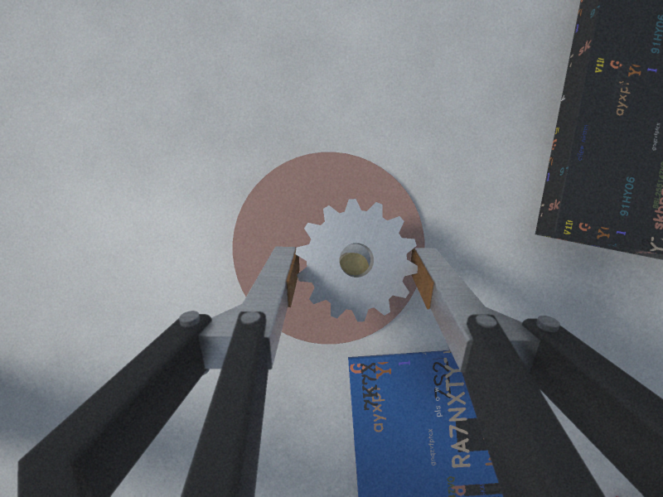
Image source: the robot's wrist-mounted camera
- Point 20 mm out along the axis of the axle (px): (357, 270)
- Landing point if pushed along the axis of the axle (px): (354, 259)
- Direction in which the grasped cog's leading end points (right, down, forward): [0.02, 0.01, 1.00]
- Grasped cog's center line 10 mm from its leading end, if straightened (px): (356, 260)
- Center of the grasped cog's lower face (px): (354, 259)
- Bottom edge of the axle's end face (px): (353, 283)
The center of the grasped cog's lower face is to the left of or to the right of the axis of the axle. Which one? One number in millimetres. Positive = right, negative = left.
0
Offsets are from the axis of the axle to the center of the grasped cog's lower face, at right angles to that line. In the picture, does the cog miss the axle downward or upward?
It misses upward in the picture.
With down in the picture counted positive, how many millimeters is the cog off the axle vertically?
-3 mm
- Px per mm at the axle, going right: 2.4
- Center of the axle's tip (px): (353, 268)
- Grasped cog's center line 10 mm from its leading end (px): (356, 260)
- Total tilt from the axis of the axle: 0 degrees
